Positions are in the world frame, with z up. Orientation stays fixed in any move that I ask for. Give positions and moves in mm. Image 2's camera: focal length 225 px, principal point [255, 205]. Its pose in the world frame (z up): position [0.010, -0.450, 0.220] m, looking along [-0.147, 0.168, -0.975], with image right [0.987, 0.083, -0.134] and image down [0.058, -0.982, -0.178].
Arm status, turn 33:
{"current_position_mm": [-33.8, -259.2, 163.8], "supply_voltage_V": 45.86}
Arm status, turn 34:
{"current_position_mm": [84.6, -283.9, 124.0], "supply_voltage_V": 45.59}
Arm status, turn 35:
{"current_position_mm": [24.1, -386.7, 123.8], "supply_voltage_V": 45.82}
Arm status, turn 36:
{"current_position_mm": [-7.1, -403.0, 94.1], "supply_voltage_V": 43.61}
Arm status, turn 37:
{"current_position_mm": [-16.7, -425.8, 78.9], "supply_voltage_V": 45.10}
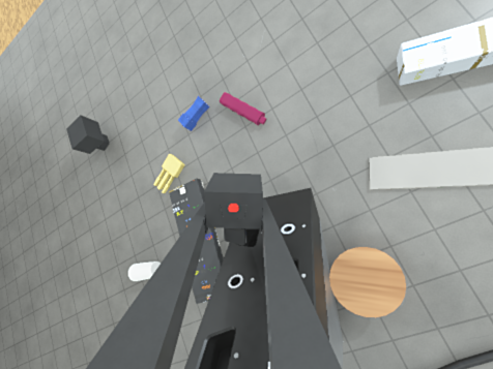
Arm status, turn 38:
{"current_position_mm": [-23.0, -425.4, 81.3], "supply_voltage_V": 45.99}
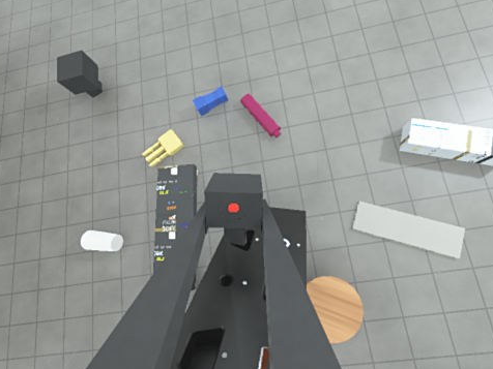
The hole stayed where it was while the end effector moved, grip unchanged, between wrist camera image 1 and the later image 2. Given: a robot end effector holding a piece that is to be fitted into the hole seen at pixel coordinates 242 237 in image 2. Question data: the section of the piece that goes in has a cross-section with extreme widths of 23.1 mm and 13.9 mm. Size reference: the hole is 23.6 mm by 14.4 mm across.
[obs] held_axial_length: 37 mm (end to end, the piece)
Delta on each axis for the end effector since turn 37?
[-6.3, 0.4, 2.4]
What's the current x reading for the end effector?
-23.0 mm
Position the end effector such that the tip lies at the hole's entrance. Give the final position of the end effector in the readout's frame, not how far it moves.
[-22.4, -426.3, 62.5]
